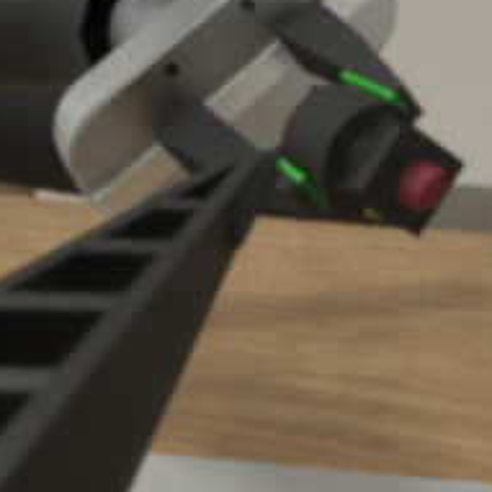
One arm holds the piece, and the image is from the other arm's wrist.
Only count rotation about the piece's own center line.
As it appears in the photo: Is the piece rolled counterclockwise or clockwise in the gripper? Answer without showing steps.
counterclockwise
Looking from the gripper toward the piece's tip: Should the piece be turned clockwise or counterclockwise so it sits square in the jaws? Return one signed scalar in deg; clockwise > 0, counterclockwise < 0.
-16
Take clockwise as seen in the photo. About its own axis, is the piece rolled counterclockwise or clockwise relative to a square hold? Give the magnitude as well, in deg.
16 degrees counterclockwise
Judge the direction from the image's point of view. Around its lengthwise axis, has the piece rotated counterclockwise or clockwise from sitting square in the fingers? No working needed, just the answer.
counterclockwise
